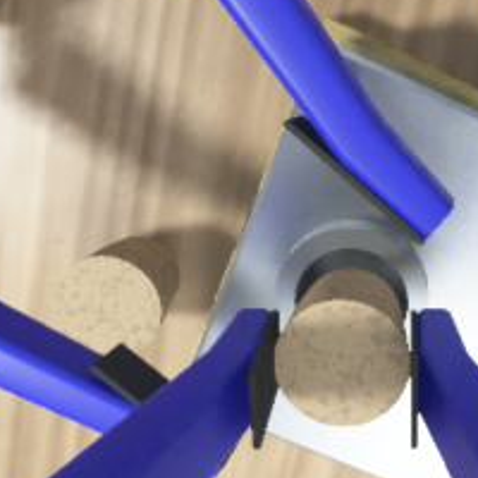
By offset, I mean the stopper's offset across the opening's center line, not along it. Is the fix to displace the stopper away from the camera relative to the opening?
No
